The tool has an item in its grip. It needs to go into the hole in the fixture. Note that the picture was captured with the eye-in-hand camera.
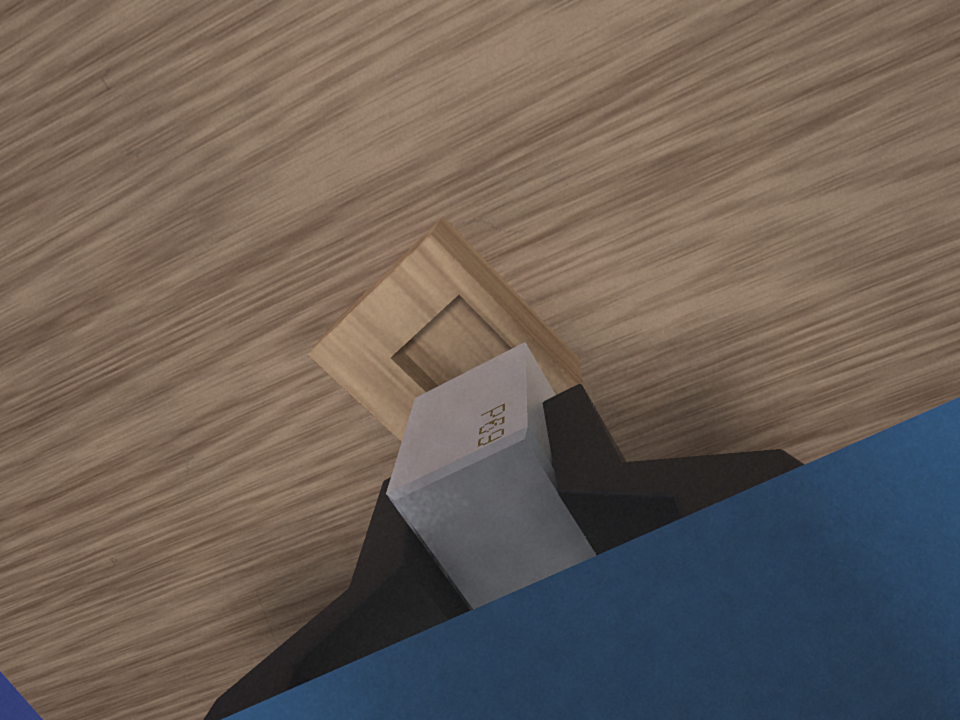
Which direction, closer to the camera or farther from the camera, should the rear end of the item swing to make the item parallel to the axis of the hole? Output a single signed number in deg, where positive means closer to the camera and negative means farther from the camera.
1

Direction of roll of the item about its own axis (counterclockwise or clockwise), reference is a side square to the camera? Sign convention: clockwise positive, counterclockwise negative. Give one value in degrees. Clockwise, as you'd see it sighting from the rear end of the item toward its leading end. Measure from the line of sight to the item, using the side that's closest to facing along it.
-29

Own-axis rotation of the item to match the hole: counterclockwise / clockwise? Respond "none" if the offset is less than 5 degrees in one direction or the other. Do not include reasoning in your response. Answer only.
Counterclockwise

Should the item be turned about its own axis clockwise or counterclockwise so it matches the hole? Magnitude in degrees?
14 degrees counterclockwise

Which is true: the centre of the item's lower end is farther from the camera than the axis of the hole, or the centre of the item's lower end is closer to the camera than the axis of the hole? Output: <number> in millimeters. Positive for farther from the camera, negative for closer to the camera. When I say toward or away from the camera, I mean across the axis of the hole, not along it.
-10

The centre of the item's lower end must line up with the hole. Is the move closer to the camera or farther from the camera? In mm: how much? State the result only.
10 mm farther
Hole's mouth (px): (472, 374)
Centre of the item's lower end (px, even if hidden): (514, 440)
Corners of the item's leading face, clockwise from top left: (423, 397), (522, 347), (601, 481), (506, 523)
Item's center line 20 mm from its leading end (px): (513, 508)
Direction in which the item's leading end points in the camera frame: [0.05, -0.39, 0.92]
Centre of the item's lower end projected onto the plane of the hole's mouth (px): (518, 342)
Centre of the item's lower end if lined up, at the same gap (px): (451, 480)
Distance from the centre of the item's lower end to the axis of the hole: 14 mm
